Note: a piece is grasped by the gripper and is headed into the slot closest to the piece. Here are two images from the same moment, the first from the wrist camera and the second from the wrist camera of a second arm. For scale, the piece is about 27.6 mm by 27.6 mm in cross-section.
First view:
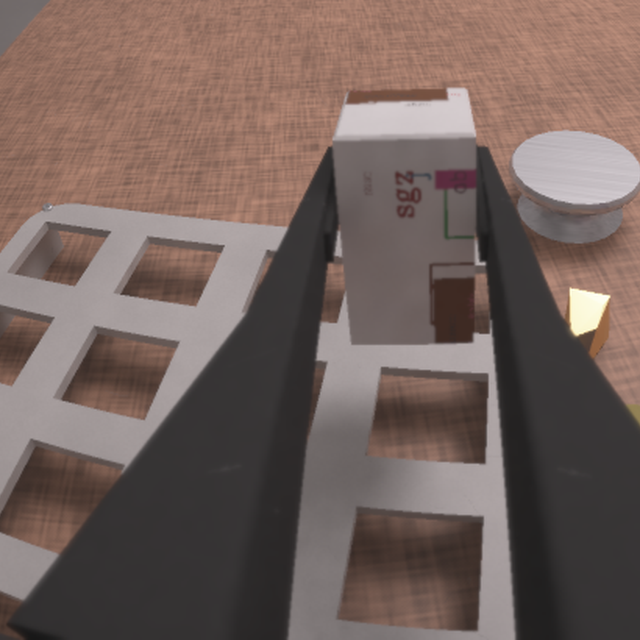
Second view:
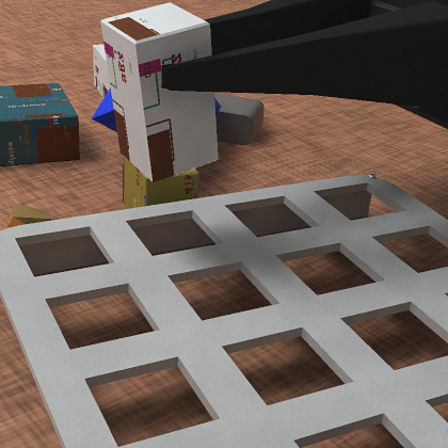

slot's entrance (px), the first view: (430, 413)
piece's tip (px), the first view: (413, 310)
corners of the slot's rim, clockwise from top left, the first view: (380, 366), (488, 373), (486, 464), (365, 455)
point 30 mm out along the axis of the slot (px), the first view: (431, 343)
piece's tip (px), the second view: (168, 157)
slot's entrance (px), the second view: (173, 231)
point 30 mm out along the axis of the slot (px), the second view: (176, 164)
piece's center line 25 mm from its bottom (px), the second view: (162, 96)
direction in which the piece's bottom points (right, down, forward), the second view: [0.07, 0.78, 0.62]
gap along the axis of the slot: 35.6 mm
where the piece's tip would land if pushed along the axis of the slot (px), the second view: (166, 239)
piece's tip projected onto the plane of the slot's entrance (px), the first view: (413, 396)
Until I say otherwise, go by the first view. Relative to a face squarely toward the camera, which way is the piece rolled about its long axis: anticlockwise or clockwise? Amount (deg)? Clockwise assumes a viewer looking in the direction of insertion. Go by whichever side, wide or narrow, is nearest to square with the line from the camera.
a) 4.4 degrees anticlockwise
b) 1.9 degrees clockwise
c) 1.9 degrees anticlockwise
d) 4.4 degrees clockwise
b
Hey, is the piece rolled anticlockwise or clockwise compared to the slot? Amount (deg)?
5.3 degrees anticlockwise
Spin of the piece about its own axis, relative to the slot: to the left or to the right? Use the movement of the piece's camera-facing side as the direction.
right
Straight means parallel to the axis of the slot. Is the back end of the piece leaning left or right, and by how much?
Left, 1.7°
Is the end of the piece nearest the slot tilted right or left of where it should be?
right
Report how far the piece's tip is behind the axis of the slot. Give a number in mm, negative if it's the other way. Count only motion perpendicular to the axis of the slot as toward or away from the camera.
5.9
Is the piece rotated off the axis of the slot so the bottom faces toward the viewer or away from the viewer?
toward
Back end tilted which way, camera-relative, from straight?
Away from the camera.
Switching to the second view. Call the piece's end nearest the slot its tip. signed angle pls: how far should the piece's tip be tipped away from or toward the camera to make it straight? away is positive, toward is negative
-5.8°
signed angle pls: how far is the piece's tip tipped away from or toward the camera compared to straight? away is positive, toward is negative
+5.8°
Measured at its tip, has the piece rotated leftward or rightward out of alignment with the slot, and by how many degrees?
Rightward, 7.1°
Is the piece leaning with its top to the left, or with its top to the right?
Top to the left
